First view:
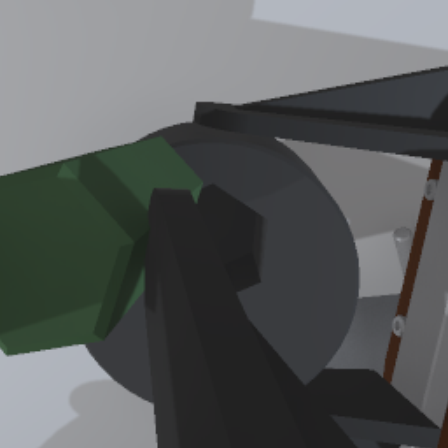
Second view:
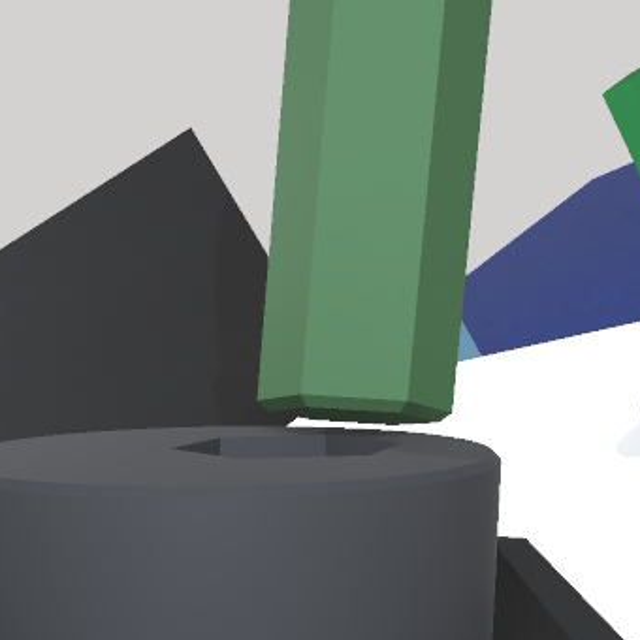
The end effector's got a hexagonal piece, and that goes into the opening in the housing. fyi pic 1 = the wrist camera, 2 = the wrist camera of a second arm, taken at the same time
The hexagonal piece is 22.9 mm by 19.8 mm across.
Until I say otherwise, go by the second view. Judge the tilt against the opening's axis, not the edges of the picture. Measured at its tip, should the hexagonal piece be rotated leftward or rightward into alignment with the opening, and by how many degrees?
Rightward, 4.4°
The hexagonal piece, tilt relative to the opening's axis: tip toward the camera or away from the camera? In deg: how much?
Toward, 9.0 degrees
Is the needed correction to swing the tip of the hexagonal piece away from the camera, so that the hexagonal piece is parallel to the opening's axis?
Yes
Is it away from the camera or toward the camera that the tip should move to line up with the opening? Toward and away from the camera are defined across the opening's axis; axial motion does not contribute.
Toward
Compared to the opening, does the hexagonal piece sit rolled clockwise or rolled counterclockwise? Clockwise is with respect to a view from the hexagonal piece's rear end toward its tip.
Clockwise
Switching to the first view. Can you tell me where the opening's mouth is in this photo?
(207, 246)
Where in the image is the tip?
(144, 194)
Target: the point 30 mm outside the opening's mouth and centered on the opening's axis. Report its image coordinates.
(213, 298)
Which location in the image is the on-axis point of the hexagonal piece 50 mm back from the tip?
(82, 232)
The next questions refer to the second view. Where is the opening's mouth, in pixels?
(287, 445)
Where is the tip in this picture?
(352, 416)
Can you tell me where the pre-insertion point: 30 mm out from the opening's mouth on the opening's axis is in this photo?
(287, 139)
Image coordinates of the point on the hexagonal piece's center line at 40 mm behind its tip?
(383, 66)
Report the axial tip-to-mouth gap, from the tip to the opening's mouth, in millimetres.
2 mm
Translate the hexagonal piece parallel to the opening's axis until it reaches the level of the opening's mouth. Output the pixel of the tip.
(352, 432)
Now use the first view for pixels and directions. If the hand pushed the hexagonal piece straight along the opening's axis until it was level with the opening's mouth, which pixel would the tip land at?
(144, 191)
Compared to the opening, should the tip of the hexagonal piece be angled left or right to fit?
Left.
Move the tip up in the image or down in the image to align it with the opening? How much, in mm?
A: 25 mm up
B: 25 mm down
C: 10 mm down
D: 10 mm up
C
